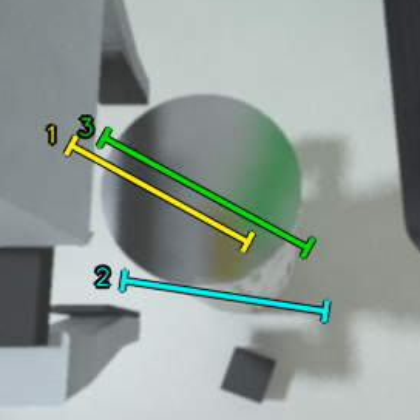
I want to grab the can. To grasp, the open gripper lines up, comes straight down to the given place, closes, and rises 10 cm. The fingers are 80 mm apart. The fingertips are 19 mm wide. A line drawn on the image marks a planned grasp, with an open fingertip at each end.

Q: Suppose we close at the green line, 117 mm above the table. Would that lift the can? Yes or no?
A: Yes
